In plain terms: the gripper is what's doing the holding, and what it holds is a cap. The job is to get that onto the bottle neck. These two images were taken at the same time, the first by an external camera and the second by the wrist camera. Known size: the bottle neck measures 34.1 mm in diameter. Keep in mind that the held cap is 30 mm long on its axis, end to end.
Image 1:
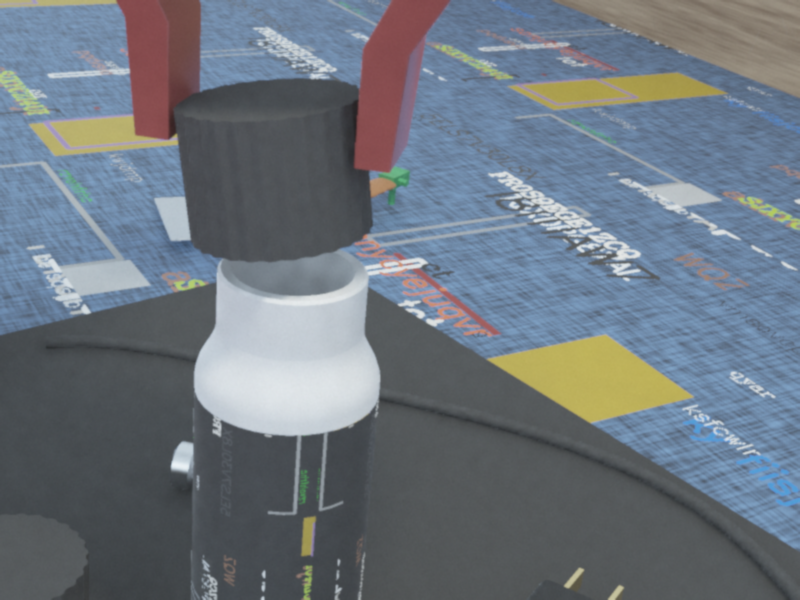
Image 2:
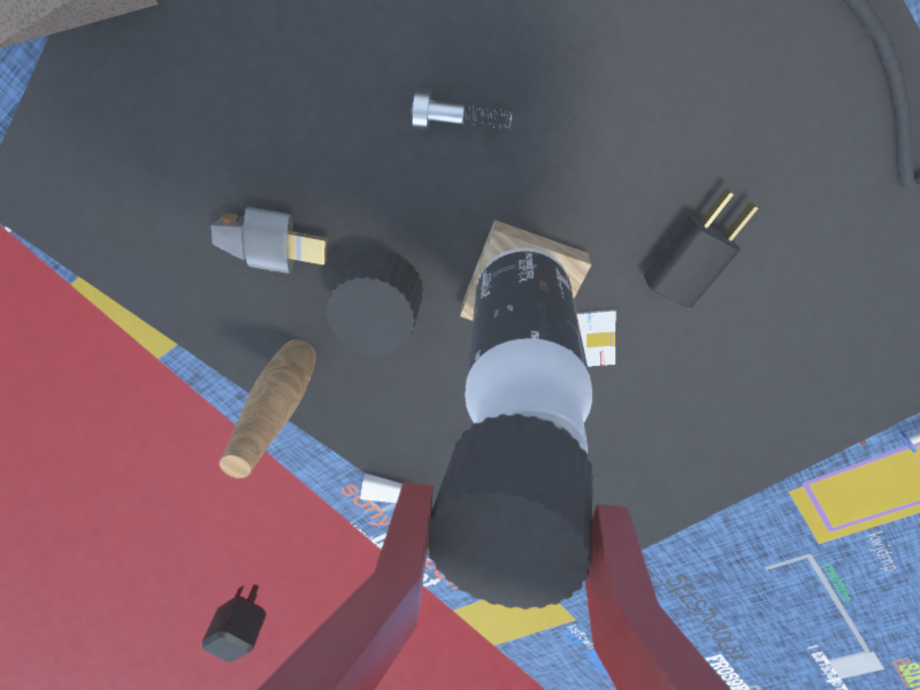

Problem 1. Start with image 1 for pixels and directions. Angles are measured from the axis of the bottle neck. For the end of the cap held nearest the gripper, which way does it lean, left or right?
left

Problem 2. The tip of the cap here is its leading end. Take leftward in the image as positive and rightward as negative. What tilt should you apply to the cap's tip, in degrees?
8°

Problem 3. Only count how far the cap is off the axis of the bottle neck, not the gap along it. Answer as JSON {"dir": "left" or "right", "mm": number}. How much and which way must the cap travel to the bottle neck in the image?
{"dir": "right", "mm": 3.0}

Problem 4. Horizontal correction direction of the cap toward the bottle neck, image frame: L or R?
R

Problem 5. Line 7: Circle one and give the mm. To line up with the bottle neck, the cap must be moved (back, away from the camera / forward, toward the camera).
Forward, toward the camera, 1.6 mm

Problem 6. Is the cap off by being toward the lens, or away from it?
Away from the lens, 1.6 mm.

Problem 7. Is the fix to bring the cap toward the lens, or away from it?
Toward the lens, 1.6 mm.

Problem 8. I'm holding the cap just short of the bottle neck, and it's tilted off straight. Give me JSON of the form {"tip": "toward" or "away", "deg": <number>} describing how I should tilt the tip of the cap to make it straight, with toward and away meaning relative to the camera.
{"tip": "away", "deg": 4}

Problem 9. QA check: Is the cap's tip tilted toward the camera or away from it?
The tip is tilted 4° toward the camera.
